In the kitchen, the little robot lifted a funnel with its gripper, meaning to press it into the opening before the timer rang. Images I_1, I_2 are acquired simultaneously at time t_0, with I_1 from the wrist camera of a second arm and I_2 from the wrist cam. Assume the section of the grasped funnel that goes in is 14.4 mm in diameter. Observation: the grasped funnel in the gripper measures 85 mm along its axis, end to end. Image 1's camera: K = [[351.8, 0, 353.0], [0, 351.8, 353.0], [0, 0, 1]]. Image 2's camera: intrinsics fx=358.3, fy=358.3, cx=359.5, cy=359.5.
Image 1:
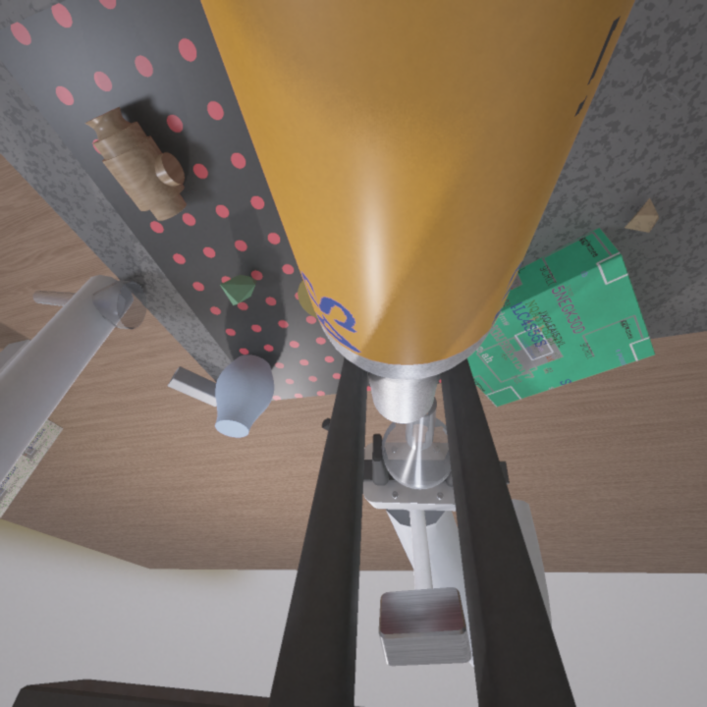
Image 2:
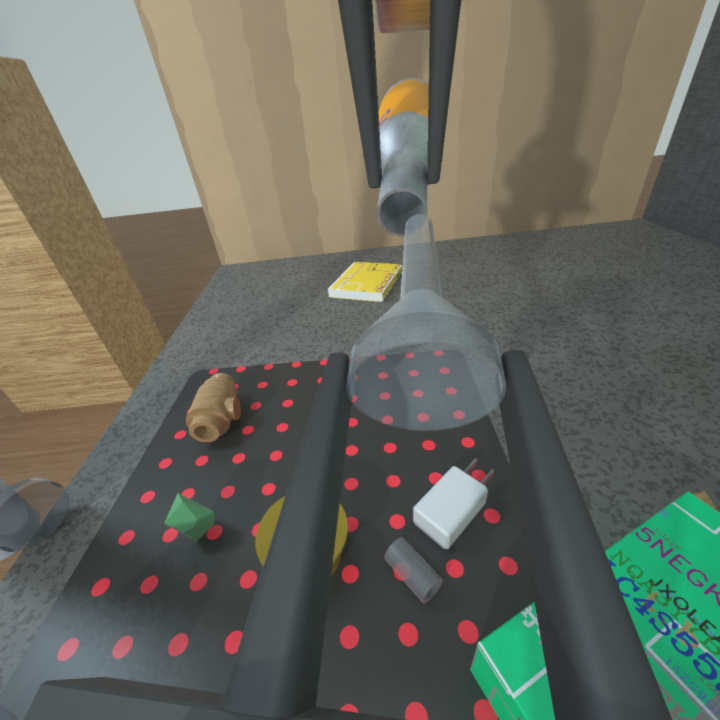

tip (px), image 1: (422, 403)
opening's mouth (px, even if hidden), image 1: (402, 393)
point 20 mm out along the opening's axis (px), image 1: (402, 411)
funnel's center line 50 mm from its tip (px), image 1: (419, 436)
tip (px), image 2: (419, 226)
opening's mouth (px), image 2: (401, 213)
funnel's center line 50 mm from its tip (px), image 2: (421, 306)
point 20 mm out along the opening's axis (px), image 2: (399, 238)
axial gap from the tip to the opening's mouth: 11.2 mm
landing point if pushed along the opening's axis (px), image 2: (419, 213)
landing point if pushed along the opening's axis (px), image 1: (423, 392)
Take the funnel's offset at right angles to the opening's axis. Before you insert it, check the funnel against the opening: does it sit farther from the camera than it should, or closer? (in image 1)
Farther
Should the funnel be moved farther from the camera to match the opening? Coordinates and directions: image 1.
No
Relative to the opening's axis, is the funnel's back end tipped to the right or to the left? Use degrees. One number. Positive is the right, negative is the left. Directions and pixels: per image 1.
1
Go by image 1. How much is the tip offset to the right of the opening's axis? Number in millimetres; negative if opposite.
7.6
